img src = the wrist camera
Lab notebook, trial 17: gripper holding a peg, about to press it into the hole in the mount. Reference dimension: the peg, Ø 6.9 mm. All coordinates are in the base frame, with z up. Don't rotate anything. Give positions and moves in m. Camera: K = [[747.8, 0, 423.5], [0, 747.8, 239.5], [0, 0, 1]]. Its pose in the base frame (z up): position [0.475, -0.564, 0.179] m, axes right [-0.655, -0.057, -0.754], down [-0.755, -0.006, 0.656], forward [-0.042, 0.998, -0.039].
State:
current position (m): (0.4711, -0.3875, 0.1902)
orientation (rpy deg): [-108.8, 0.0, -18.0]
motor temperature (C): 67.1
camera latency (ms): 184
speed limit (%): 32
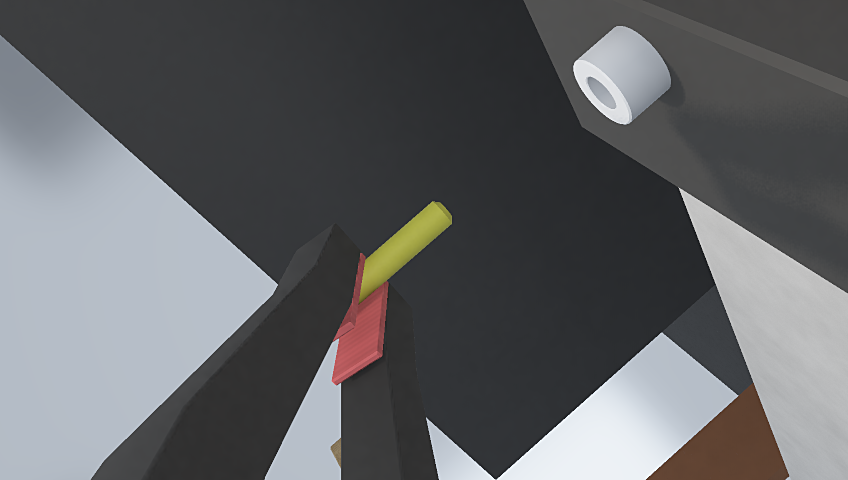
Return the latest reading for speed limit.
32%
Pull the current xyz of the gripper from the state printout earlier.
(0.4711, -0.3875, 0.1902)
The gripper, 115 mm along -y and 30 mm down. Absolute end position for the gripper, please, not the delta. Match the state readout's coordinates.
(0.4711, -0.5025, 0.1602)
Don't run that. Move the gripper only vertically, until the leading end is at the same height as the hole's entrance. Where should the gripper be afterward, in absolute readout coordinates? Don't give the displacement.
(0.4711, -0.3875, 0.1480)
